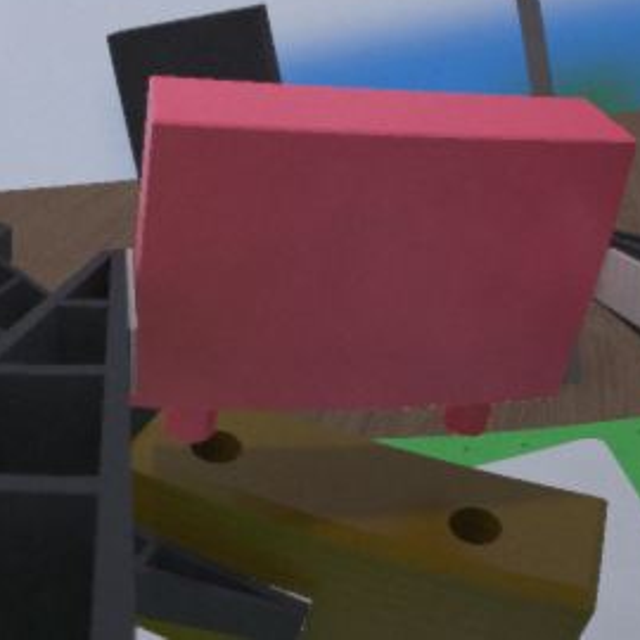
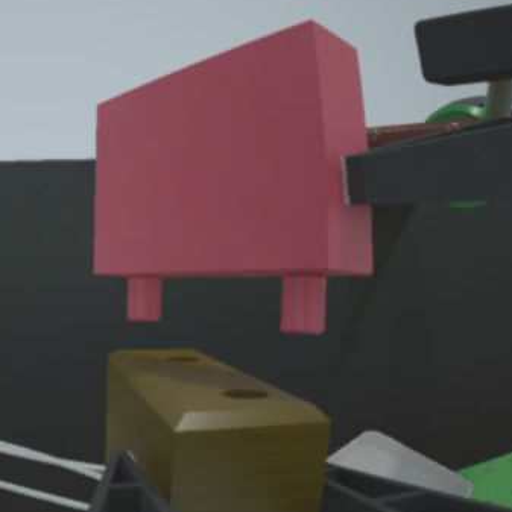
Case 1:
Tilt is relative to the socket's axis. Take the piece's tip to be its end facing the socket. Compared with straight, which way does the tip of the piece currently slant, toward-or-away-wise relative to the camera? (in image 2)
Toward the camera
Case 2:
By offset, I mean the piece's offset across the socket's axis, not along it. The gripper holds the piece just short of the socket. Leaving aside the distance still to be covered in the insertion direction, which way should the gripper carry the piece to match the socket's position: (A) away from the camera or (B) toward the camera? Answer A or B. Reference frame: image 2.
A
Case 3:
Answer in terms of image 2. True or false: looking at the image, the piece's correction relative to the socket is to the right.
False
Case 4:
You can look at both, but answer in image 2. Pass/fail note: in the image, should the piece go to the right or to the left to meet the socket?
To the left
